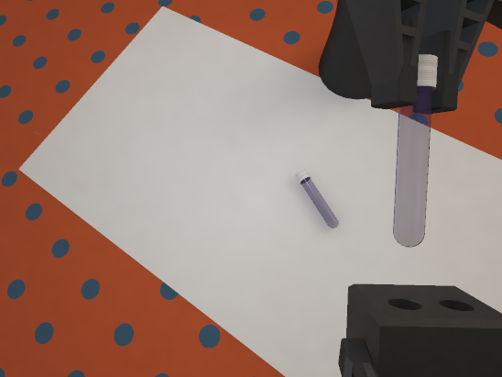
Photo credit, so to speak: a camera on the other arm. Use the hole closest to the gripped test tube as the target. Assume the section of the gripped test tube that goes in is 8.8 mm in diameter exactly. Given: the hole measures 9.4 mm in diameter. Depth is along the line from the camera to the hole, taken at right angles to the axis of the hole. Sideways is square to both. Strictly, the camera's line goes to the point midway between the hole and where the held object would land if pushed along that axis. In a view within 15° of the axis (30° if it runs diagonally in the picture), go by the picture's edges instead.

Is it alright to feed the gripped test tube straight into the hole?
Yes. It's lined up and straight, so guide it straight in.

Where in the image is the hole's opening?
[404, 303]

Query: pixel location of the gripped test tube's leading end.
[408, 246]

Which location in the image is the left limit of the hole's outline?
[387, 300]

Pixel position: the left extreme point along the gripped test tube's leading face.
[400, 245]

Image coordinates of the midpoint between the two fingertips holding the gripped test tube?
[414, 108]

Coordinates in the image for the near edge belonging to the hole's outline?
[404, 308]

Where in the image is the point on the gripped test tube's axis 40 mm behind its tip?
[414, 111]

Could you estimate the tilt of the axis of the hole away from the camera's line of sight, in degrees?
71°

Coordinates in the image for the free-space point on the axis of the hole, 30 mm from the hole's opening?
[409, 204]

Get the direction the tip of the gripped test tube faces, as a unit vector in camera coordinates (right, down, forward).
[-0.02, 1.00, 0.06]

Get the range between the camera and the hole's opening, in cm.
12.5 cm

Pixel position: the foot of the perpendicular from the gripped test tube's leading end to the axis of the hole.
[407, 246]

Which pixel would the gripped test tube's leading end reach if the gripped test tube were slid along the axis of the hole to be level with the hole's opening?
[405, 303]

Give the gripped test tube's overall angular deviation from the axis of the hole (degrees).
0°
